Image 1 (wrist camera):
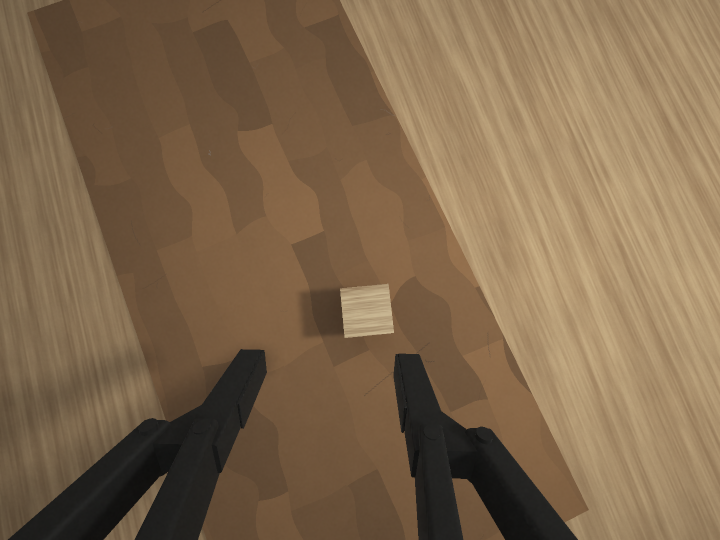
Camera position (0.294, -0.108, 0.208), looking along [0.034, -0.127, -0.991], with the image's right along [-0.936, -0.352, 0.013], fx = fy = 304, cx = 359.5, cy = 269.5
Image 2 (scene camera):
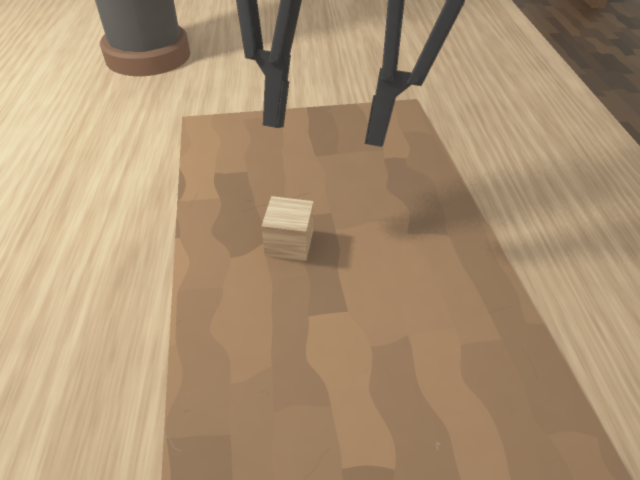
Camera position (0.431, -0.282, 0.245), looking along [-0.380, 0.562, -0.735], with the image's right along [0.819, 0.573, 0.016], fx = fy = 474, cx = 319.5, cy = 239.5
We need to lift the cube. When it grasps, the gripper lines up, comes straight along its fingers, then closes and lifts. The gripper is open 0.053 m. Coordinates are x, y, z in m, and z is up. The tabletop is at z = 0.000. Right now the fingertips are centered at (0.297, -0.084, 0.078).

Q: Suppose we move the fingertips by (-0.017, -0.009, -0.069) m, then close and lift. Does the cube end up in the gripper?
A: No.
